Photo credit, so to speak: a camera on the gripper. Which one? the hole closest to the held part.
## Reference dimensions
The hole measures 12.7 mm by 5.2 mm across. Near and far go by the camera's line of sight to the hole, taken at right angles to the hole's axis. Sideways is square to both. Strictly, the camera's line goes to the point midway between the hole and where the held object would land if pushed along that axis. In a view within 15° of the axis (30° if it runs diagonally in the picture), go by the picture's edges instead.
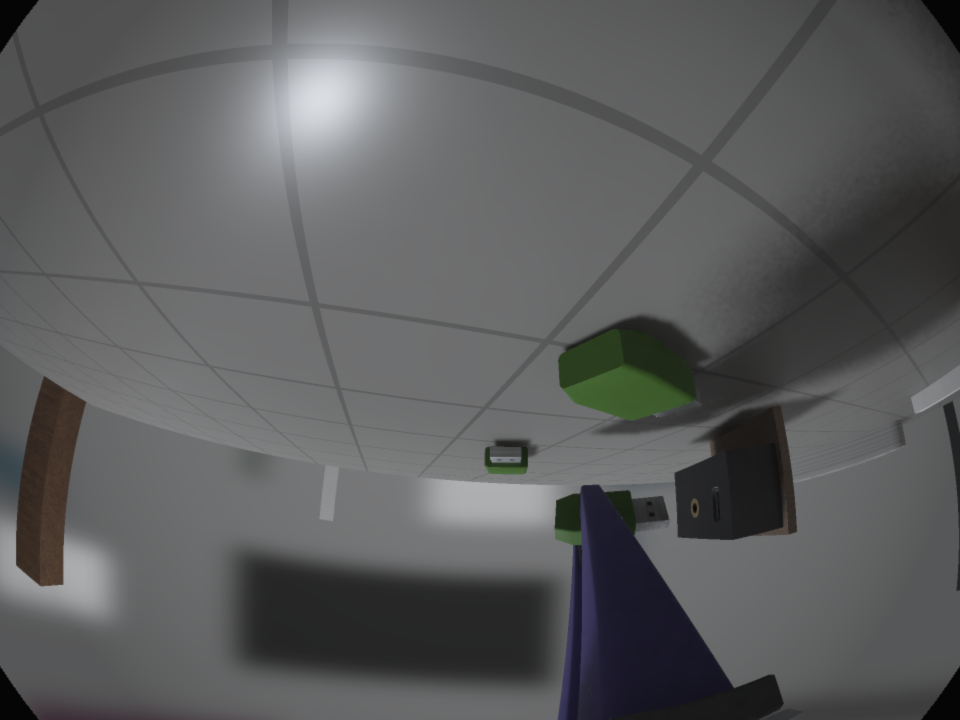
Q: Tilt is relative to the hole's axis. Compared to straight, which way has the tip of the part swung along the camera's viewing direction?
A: Toward the camera

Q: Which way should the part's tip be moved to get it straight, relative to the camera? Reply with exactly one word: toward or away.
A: away
